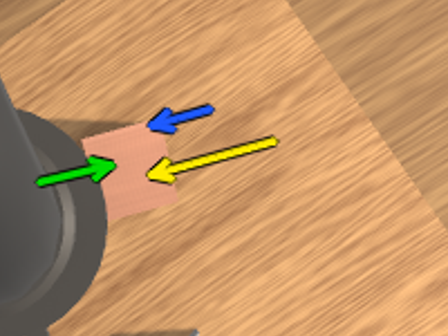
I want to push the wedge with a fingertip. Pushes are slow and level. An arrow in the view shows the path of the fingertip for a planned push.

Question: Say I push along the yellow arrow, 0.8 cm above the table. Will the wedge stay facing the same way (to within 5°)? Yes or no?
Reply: No
